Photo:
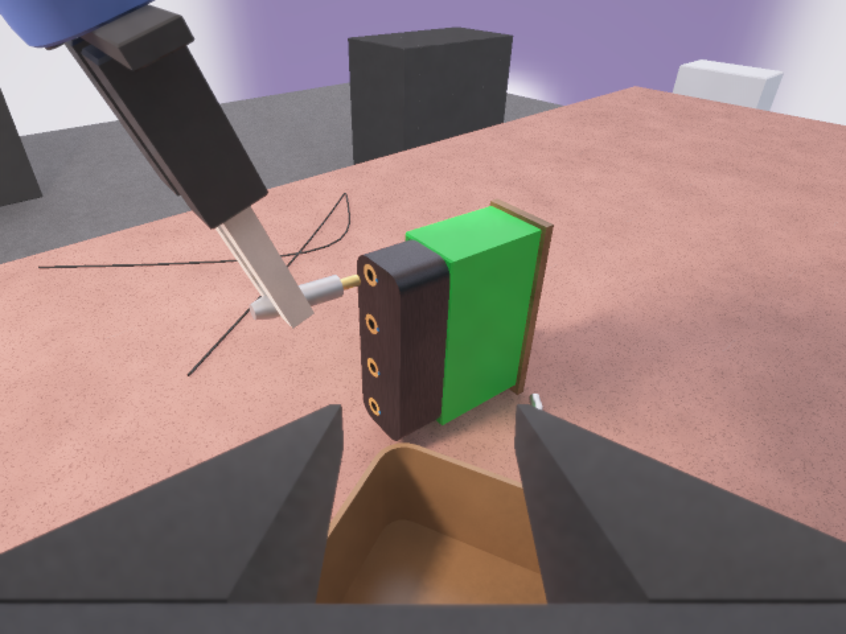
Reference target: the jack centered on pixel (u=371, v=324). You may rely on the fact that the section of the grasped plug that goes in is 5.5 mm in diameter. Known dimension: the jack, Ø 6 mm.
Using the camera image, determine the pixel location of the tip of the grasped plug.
[358, 279]

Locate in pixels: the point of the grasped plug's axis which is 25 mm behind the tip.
[310, 294]

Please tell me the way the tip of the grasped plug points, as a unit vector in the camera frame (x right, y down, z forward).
[0.81, -0.30, 0.50]

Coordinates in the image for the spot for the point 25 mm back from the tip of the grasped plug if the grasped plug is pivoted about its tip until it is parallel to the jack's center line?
[311, 296]

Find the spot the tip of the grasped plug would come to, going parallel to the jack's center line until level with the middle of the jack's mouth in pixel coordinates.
[371, 275]

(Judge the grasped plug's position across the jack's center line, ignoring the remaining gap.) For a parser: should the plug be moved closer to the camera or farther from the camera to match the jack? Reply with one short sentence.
It should be moved farther from the camera.

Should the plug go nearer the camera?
No

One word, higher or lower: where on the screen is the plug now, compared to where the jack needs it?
higher

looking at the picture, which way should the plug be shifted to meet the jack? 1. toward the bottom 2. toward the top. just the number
1
